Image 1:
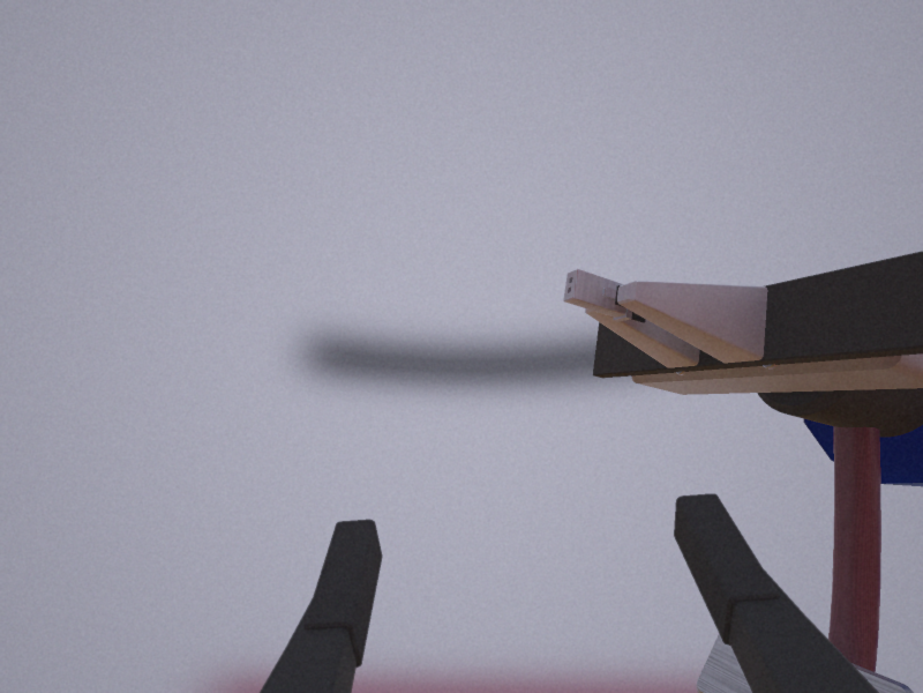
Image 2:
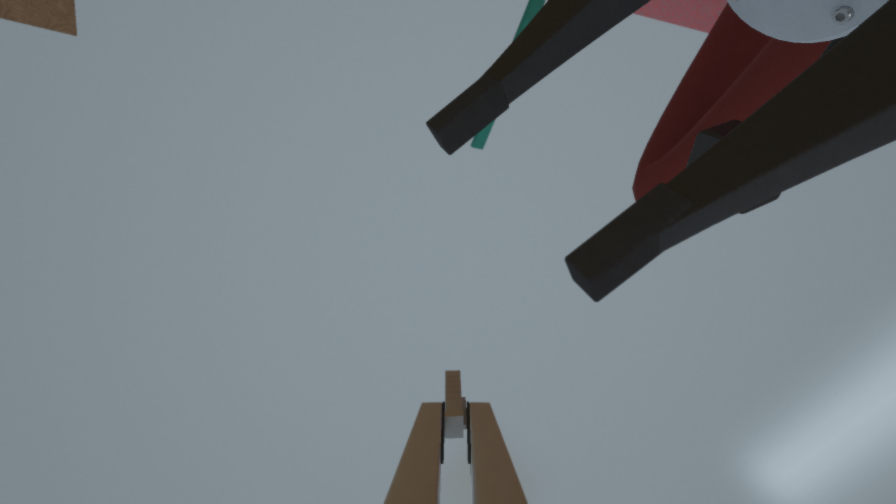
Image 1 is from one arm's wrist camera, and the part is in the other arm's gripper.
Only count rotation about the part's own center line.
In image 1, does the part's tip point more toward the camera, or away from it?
toward
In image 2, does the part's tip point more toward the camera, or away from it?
away
